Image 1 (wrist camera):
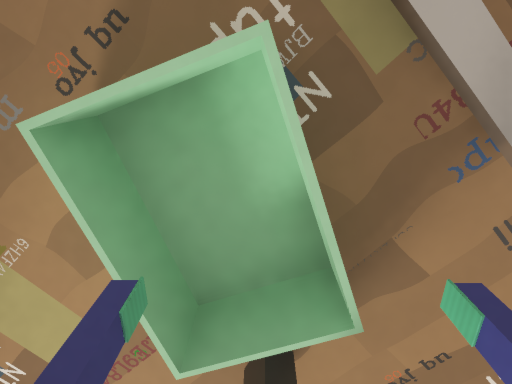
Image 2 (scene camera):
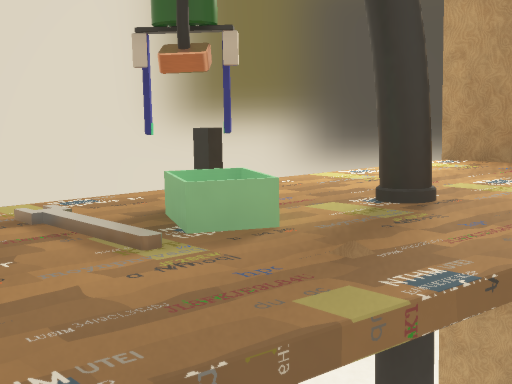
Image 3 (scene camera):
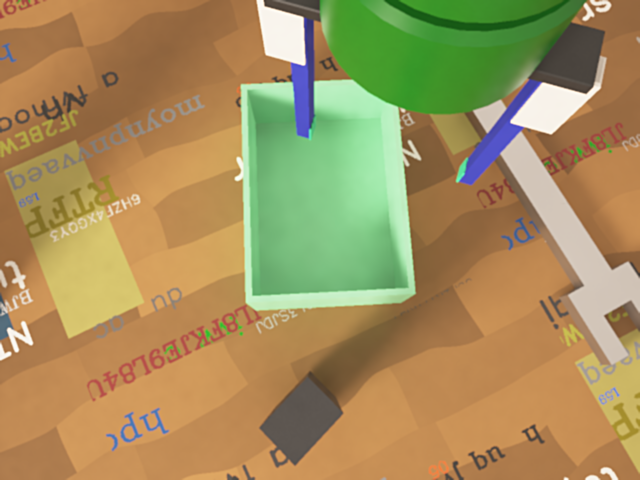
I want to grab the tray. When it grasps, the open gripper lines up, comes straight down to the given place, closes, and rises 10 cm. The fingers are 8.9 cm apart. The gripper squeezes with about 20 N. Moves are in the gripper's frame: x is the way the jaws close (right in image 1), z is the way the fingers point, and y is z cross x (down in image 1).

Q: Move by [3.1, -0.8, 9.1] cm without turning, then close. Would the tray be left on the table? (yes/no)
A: no
